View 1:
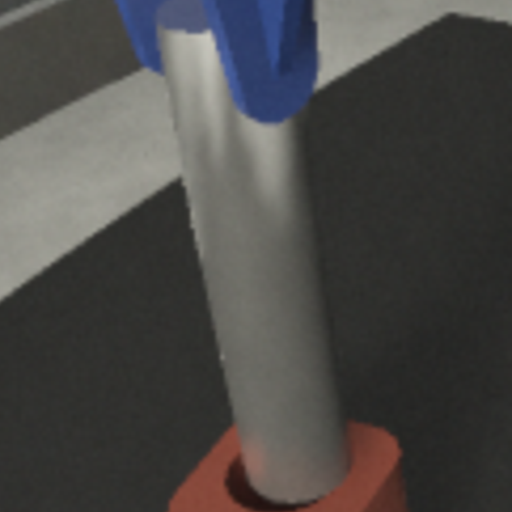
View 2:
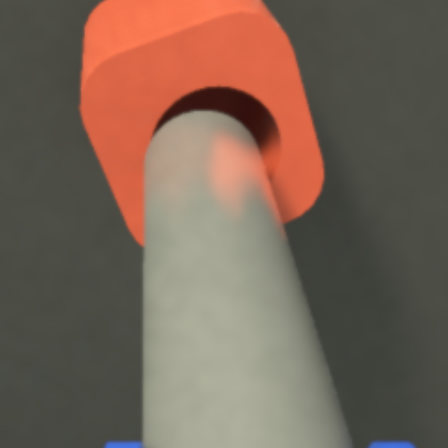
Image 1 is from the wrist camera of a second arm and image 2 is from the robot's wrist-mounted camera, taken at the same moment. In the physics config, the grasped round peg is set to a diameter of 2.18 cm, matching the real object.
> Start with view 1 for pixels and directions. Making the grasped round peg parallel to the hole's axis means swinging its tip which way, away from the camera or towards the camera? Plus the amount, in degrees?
3 degrees towards

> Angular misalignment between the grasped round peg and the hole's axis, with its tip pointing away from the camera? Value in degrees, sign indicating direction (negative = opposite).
3

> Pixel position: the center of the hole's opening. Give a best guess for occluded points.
[284, 471]

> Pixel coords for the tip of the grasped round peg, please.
[299, 464]

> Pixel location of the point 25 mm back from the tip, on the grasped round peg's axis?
[282, 368]

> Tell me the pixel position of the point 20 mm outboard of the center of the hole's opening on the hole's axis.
[267, 394]

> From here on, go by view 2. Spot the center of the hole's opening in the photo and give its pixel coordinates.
[216, 152]

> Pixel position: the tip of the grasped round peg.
[202, 168]

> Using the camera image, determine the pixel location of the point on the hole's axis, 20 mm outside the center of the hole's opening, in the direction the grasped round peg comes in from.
[230, 197]

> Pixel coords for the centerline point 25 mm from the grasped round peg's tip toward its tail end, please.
[211, 227]

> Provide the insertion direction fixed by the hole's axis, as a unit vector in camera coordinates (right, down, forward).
[-0.11, -0.55, 0.83]

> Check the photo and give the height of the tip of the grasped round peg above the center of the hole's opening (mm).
2

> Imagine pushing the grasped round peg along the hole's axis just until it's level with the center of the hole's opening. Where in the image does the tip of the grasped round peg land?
[201, 164]

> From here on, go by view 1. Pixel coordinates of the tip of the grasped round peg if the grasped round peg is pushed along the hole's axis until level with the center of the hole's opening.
[301, 471]
